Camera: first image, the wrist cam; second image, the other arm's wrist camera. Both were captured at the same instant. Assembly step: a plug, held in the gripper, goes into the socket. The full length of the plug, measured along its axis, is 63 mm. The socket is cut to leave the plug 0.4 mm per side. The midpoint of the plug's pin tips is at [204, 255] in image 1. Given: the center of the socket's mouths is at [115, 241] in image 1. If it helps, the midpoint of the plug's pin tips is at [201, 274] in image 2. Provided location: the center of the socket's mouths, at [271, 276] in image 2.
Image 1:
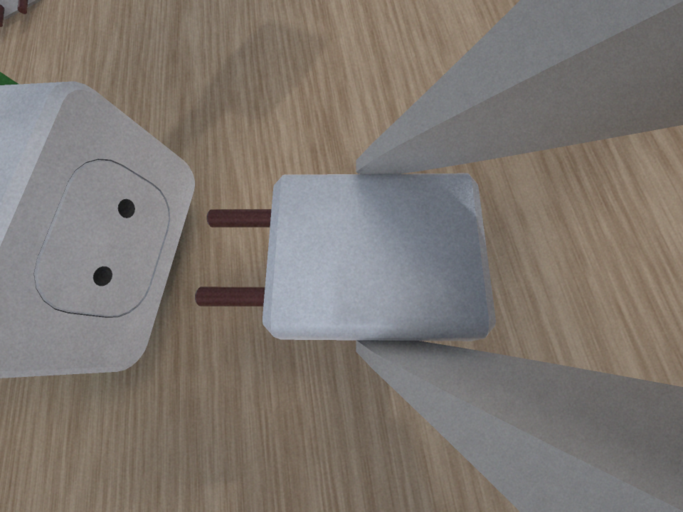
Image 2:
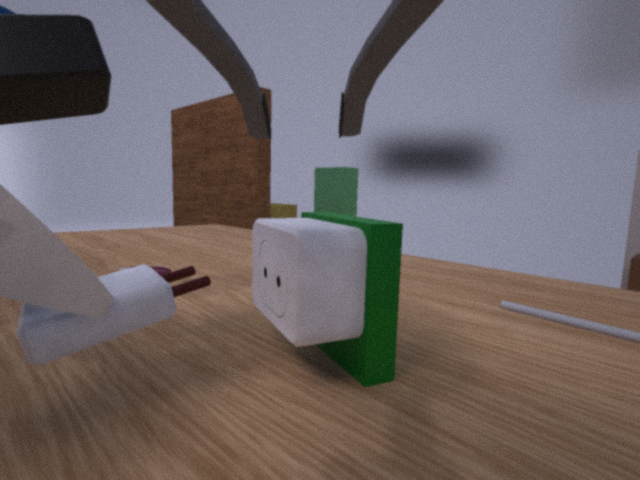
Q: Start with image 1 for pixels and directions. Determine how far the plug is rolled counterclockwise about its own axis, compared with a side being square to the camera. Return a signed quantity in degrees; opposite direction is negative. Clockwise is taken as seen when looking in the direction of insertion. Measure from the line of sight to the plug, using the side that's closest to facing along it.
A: -18
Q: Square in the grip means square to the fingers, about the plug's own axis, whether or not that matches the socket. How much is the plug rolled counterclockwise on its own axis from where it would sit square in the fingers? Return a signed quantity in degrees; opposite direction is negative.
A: -18
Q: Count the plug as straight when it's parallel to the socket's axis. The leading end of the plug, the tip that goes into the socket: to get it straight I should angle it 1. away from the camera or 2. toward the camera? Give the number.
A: 1
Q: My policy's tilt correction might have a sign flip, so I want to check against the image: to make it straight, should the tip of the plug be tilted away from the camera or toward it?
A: The tip should be tilted away from the camera.
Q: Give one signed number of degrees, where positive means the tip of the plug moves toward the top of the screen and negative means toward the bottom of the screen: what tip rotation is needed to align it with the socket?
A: 7
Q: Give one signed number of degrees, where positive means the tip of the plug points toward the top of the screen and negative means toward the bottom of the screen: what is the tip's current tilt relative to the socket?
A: -7
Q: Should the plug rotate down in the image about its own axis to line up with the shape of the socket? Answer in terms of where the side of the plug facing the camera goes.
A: Yes
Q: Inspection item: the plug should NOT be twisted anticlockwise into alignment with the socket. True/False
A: False
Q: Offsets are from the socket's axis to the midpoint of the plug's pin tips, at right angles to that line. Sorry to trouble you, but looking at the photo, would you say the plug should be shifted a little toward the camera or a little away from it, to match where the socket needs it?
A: away
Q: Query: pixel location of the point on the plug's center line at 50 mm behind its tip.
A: [421, 255]
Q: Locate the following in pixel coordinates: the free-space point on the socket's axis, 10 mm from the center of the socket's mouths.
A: [144, 245]
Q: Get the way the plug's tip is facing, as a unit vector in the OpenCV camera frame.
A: [-1.00, 0.00, 0.03]
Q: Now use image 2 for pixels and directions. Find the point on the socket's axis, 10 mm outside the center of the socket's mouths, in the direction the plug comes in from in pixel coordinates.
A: [250, 278]
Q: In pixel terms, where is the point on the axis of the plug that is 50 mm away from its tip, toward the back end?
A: [66, 317]
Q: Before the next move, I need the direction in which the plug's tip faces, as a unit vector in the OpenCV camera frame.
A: [0.81, -0.26, 0.53]
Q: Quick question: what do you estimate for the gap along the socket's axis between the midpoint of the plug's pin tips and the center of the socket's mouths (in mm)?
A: 31 mm
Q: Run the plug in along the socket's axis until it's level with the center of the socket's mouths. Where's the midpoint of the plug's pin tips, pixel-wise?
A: [270, 270]
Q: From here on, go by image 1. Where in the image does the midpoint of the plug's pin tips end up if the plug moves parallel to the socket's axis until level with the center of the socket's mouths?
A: [103, 243]
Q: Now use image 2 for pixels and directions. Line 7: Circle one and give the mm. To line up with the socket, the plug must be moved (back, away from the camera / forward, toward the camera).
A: Forward, toward the camera, 1 mm
